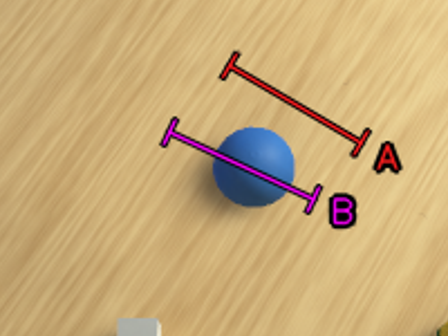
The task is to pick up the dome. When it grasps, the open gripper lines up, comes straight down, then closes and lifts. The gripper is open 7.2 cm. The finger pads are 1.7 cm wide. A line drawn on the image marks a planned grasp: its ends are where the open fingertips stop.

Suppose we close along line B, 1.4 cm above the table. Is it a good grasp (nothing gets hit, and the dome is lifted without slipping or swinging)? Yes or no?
No
